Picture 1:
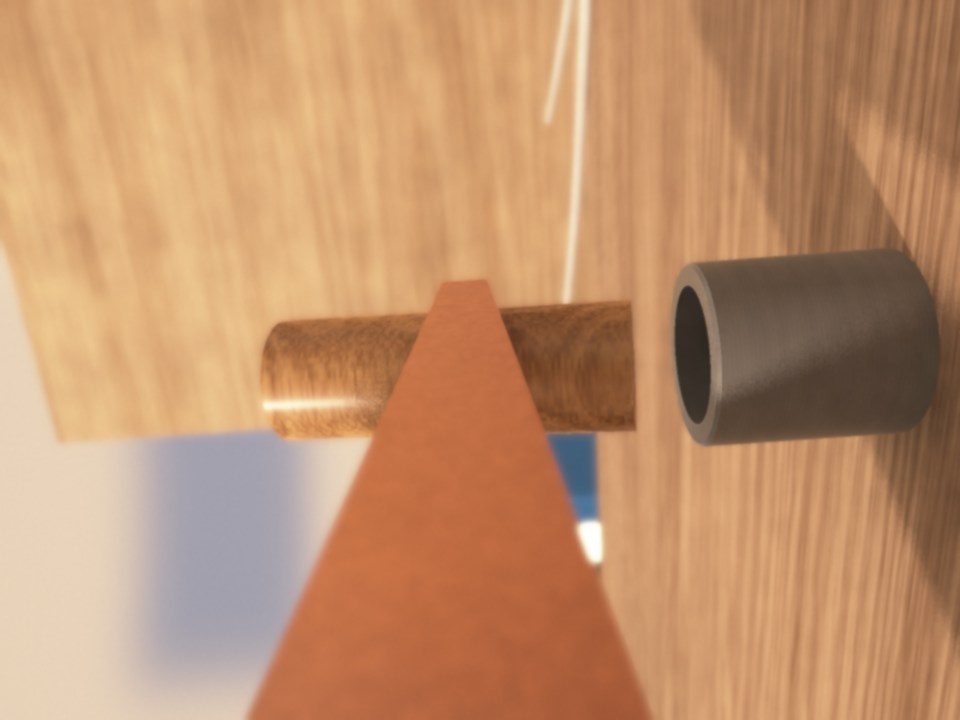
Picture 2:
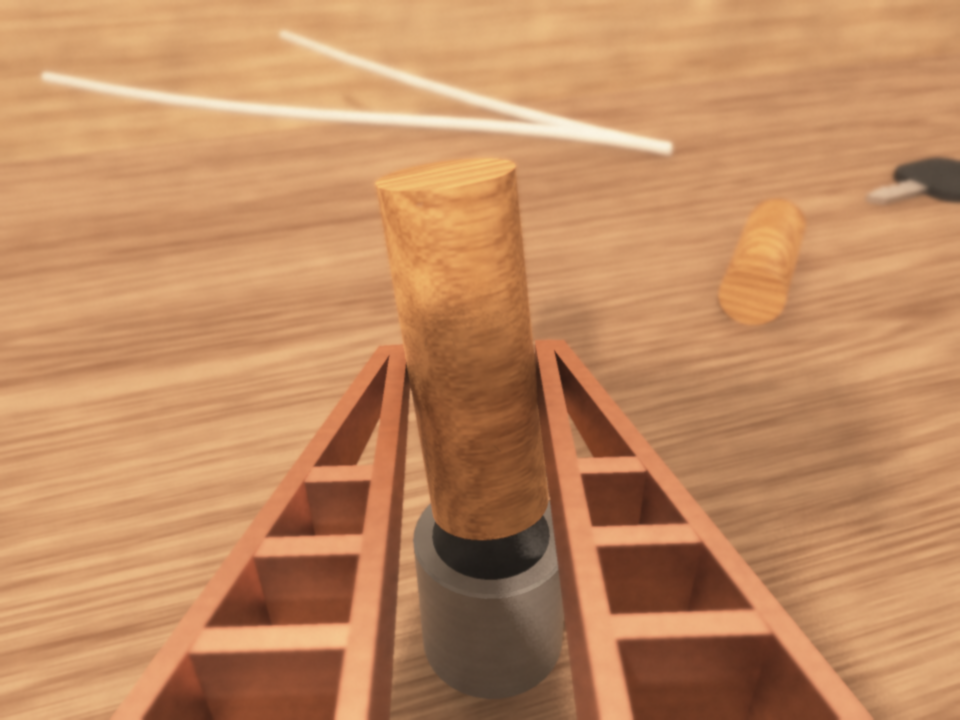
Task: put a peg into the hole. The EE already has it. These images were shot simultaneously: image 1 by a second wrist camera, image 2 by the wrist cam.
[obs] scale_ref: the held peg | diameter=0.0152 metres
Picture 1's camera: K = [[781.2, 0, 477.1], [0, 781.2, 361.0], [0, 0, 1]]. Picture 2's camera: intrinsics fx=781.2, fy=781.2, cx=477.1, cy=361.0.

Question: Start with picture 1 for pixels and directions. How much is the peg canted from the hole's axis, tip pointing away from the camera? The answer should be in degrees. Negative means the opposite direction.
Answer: -12
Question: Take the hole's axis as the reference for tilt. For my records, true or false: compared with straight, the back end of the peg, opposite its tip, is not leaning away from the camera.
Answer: False
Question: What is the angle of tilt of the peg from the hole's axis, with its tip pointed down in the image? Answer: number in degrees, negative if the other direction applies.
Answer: 2
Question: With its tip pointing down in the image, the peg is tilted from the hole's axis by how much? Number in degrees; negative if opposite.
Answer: 2
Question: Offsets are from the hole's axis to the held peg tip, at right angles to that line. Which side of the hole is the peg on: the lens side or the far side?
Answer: the lens side
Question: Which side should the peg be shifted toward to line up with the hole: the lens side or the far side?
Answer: the far side
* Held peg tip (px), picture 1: (633, 365)
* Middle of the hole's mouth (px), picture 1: (691, 354)
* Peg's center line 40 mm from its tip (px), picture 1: (309, 379)
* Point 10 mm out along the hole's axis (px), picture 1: (604, 361)
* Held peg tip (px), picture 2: (490, 502)
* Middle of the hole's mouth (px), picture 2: (490, 532)
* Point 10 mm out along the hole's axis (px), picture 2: (489, 479)
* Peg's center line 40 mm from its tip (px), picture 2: (448, 197)
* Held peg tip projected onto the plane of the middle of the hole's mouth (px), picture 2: (490, 539)
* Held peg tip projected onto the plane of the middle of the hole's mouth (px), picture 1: (693, 361)
